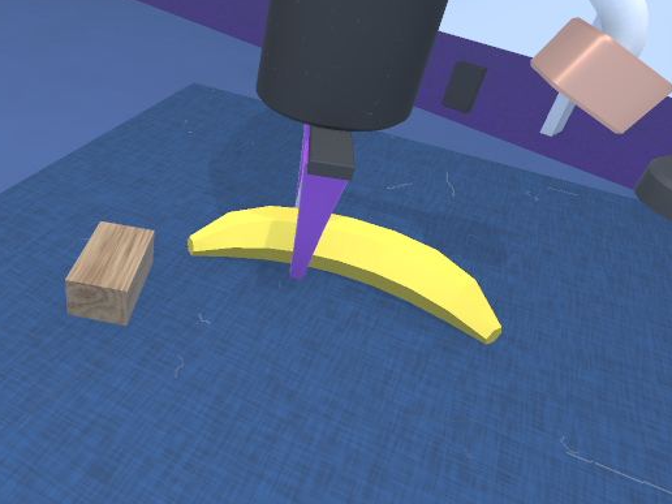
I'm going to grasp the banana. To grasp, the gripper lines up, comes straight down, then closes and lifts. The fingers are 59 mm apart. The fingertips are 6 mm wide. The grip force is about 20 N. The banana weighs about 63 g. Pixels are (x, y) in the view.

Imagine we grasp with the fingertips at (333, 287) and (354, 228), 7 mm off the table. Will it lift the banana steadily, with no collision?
Yes
